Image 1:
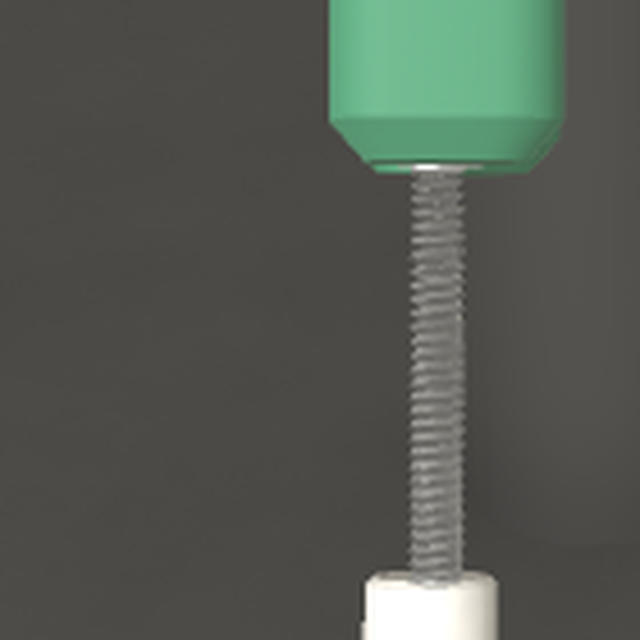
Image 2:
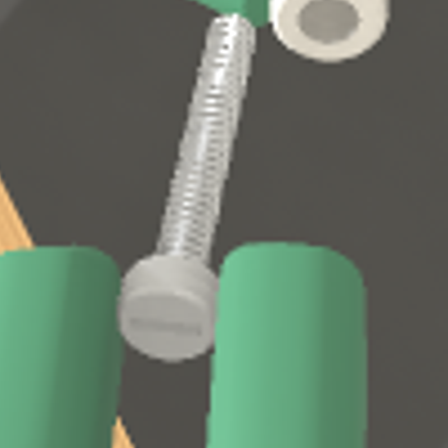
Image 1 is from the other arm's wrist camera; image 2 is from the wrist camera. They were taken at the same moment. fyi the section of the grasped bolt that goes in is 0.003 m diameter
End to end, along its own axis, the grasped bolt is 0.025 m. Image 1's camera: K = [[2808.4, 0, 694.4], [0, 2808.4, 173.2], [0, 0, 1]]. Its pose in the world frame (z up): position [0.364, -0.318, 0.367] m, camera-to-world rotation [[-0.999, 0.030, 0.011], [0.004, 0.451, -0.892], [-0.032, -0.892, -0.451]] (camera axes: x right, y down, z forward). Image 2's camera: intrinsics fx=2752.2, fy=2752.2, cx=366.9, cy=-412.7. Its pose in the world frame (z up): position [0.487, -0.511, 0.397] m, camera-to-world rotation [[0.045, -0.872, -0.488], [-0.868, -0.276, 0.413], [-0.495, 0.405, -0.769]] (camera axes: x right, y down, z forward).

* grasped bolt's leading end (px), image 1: [436, 581]
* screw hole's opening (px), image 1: [430, 576]
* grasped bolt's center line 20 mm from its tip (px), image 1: [437, 203]
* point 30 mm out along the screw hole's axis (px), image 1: [432, 30]
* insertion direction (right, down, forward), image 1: [0.00, 1.00, -0.04]
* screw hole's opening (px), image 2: [328, 20]
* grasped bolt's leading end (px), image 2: [233, 31]
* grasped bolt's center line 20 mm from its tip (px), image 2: [180, 265]
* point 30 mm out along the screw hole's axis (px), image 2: [317, 390]
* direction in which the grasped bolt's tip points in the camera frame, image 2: [0.11, -0.52, 0.85]
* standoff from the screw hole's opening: 0.3 mm
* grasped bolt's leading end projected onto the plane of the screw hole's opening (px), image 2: [233, 28]
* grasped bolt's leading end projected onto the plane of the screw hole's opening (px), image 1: [436, 587]
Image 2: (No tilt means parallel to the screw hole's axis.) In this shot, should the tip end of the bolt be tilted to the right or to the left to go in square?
It should be tilted to the left.
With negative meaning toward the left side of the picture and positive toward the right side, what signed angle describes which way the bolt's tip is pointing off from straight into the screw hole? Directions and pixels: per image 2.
+6°
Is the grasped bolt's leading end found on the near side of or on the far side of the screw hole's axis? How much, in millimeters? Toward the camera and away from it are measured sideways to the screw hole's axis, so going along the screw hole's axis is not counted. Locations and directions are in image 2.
far side, 1.0 mm
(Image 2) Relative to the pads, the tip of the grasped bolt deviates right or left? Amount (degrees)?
right, 6°
